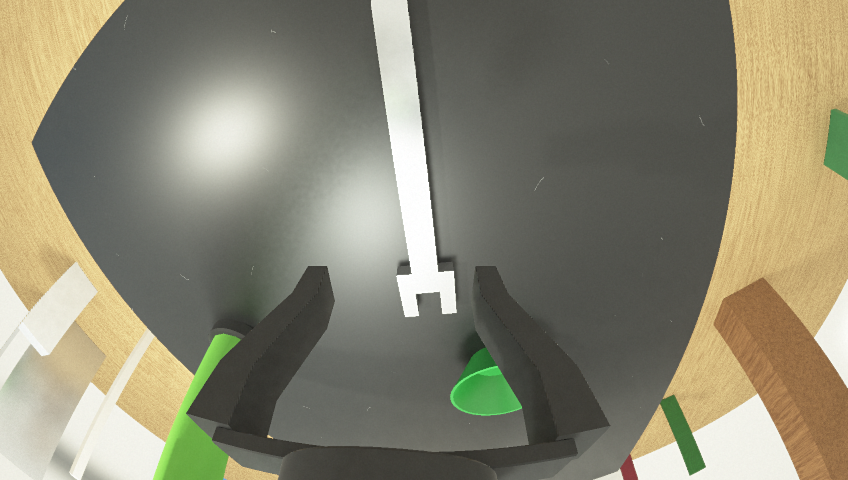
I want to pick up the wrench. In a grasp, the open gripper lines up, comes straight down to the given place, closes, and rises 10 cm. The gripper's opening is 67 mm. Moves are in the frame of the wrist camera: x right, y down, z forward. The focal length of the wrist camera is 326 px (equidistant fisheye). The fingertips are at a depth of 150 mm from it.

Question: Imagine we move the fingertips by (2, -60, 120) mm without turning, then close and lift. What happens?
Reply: It's held firmly, and lifts cleanly.
